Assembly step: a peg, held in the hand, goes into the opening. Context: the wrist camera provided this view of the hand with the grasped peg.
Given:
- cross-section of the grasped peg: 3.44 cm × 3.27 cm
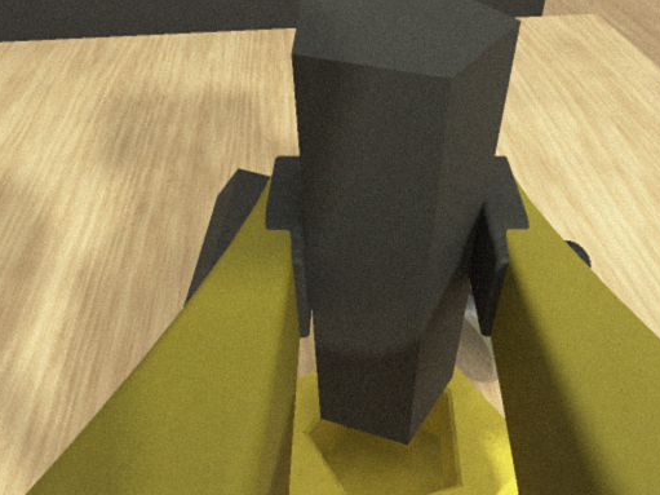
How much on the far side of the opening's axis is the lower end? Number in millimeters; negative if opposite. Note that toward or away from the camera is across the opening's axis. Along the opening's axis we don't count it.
7.9
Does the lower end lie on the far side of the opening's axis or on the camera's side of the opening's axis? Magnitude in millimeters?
Far side, 7.9 mm
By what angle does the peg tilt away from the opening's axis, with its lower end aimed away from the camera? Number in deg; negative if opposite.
0.5
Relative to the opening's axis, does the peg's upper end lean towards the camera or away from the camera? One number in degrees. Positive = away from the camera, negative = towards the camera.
-0.5
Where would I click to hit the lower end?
(380, 377)
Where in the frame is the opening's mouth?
(387, 432)
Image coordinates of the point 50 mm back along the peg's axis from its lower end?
(387, 234)
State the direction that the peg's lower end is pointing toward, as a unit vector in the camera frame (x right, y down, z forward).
[-0.01, 0.77, 0.64]
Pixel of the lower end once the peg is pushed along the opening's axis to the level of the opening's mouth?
(379, 403)
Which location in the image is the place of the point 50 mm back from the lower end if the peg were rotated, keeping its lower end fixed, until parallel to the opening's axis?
(387, 233)
